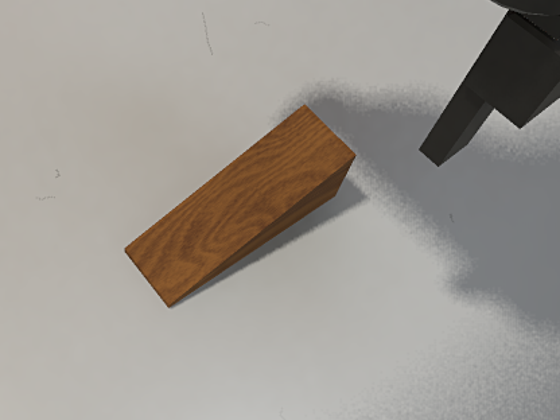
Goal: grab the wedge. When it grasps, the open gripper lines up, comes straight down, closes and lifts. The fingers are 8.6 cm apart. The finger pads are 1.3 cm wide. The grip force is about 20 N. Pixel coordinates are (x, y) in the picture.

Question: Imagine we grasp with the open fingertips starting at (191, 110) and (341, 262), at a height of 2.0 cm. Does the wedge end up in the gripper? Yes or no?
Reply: Yes
